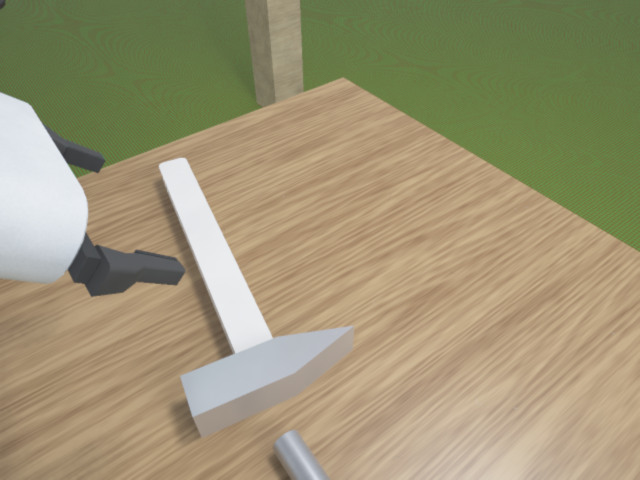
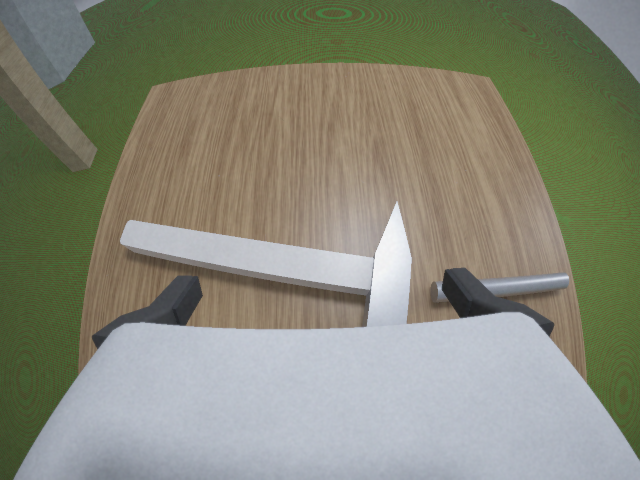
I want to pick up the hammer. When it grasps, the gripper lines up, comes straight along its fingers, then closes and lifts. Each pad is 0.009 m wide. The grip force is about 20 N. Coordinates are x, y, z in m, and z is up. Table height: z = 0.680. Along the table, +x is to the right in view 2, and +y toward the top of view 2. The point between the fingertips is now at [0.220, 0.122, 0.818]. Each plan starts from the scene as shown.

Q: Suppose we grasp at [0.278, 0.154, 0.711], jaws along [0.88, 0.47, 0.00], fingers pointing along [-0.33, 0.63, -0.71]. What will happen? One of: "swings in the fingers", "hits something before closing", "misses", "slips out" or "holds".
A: slips out

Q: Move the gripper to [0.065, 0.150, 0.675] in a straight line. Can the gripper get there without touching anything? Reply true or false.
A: false

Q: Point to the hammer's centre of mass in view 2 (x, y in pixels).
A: [368, 280]

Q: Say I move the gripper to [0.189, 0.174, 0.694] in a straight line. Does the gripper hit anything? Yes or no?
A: Yes

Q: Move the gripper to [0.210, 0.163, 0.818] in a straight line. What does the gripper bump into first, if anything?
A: Nothing
